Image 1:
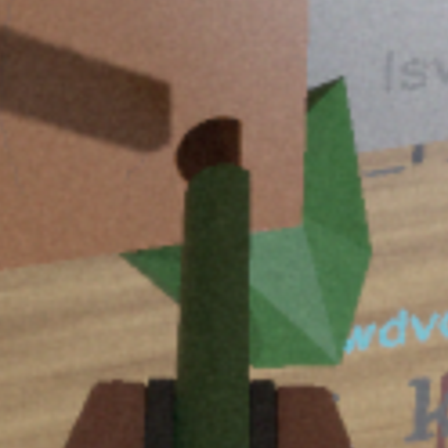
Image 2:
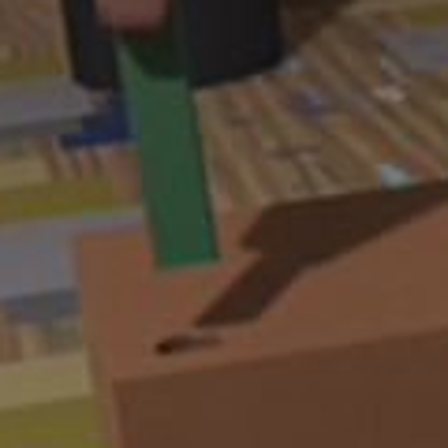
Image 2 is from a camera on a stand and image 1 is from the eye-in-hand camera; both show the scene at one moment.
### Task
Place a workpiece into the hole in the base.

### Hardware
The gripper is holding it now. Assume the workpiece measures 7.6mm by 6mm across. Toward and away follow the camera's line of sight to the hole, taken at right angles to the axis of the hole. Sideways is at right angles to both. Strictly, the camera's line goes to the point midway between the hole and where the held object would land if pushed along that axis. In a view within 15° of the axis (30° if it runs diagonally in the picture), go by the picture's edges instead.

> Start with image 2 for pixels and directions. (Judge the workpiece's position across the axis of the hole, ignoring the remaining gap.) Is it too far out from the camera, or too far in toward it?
Too far out from the camera, 2 mm.

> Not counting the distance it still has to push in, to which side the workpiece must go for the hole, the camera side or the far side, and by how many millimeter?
To the camera side, 2 mm.

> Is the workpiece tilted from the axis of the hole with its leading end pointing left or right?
Right

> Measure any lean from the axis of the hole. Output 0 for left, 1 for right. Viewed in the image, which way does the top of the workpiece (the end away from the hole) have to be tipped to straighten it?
1

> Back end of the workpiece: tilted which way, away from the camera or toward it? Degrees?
Away from the camera, 15.2°

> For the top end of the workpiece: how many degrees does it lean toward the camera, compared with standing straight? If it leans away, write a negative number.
-15.2°
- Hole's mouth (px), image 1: [216, 153]
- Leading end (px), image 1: [225, 198]
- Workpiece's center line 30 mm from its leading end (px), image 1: [221, 415]
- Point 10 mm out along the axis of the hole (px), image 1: [244, 212]
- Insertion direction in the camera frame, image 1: [-0.22, -0.60, 0.77]
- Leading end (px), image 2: [187, 265]
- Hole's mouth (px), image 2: [189, 343]
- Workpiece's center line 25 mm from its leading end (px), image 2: [151, 50]
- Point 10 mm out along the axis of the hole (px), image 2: [178, 262]
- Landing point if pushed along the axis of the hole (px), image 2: [197, 338]
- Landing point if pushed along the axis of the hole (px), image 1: [201, 145]
